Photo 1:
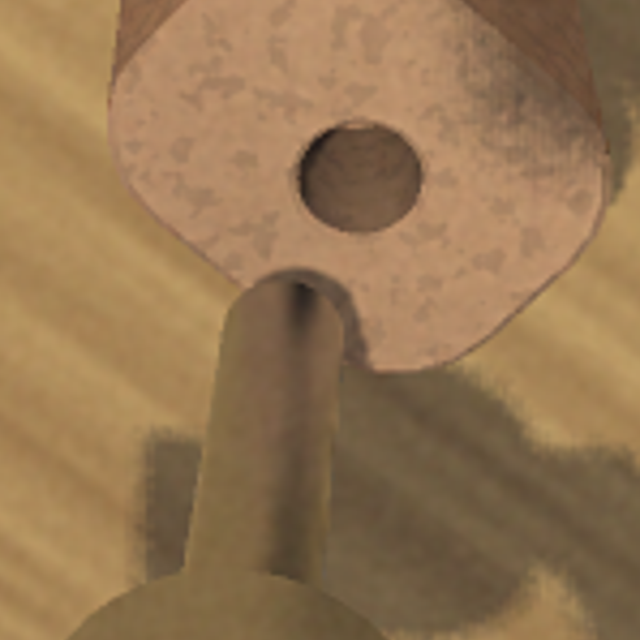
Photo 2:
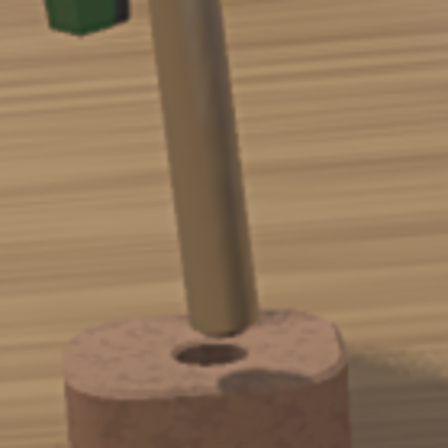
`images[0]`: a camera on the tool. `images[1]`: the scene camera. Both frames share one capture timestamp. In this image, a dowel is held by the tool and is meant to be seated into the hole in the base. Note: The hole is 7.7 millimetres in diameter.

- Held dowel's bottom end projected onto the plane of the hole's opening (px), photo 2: [228, 378]
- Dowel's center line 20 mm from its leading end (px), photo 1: [262, 502]
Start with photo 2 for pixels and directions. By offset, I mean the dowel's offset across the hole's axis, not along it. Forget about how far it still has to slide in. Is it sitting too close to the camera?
Yes
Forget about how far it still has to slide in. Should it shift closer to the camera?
No
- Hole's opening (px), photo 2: [211, 351]
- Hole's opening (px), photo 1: [360, 182]
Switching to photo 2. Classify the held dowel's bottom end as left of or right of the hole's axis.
Right
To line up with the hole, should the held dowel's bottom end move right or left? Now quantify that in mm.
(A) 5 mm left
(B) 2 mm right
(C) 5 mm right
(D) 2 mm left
D
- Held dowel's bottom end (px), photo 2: [225, 329]
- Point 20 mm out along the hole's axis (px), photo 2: [200, 172]
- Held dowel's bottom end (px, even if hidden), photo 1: [284, 326]
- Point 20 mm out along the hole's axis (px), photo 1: [367, 349]
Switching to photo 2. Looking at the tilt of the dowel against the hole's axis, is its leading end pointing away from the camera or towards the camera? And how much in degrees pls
1.4° away
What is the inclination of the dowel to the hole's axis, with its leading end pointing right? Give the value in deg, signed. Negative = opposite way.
+3.4
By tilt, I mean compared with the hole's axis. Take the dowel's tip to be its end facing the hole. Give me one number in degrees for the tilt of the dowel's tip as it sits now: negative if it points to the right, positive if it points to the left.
-3.4°
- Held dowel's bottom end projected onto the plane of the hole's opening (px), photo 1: [284, 282]
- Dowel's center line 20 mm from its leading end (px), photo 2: [202, 147]
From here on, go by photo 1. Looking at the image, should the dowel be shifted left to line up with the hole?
No
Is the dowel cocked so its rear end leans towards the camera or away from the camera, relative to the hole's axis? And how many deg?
1.5° towards
